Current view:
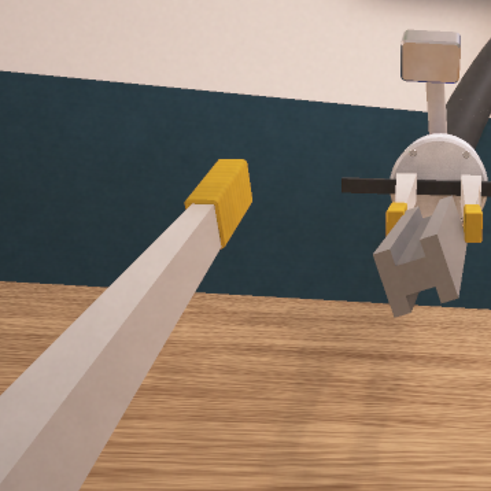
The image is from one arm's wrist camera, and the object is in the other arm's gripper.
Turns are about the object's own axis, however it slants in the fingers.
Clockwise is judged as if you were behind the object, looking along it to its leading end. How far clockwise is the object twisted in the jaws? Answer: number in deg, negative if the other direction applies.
+20
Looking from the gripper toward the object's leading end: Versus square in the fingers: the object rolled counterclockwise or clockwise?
Clockwise
